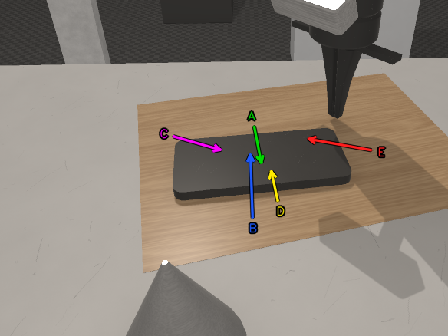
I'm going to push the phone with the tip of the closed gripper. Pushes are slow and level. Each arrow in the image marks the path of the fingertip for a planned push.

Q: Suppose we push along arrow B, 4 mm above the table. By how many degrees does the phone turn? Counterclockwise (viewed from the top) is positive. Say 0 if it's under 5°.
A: -23
